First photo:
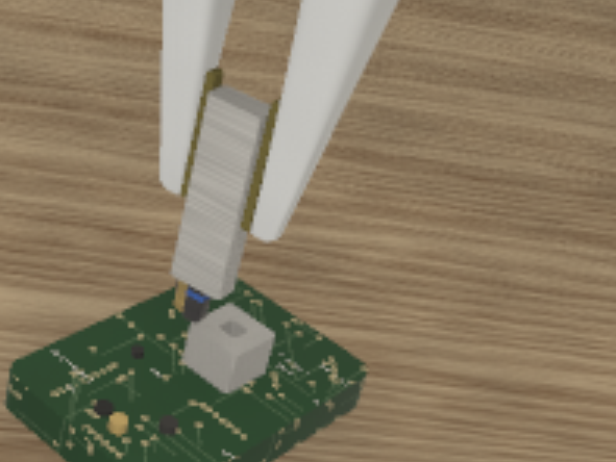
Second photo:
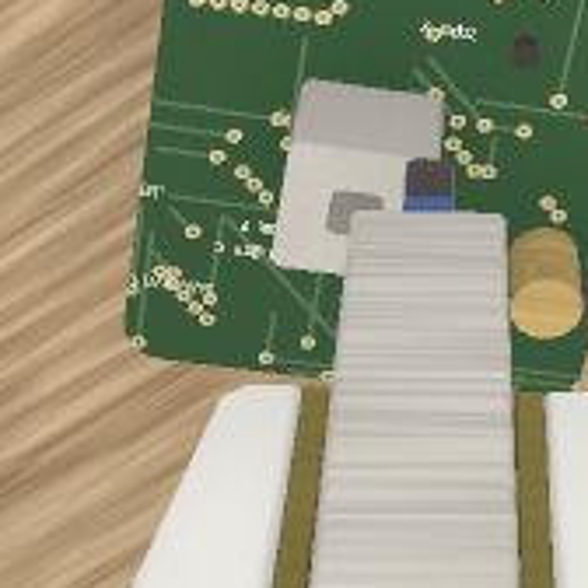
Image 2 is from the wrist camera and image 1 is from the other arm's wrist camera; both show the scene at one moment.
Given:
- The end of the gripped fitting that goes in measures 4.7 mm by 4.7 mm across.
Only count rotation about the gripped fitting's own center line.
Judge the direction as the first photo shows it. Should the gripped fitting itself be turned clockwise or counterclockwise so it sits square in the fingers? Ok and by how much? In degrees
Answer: 0 degrees
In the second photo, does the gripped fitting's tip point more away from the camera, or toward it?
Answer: away
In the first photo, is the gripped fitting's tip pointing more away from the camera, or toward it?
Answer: away
